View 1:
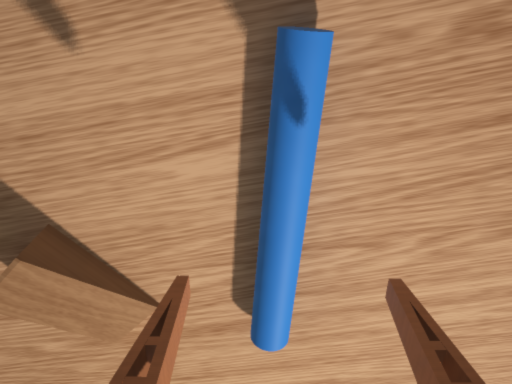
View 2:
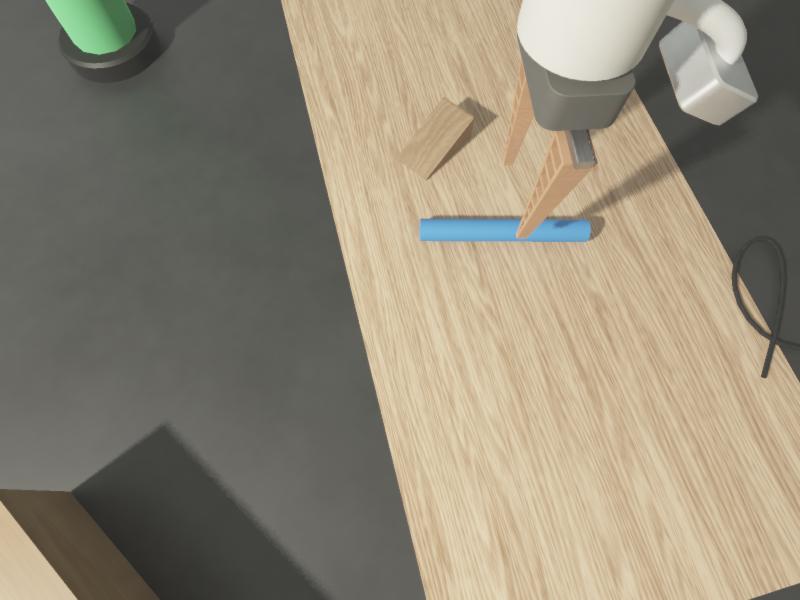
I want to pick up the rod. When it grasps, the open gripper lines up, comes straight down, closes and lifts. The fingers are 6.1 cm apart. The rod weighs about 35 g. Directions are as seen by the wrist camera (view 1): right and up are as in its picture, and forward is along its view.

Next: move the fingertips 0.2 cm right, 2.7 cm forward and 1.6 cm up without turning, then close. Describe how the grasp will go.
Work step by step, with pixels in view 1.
Open fingertips: (206, 227) and (368, 228)
Their height above the table: 2.5 cm
Way in: clear.
Between the pads: nothing. They close 0.6 cm short of it.
Answer: The fingers miss it, and close on air.
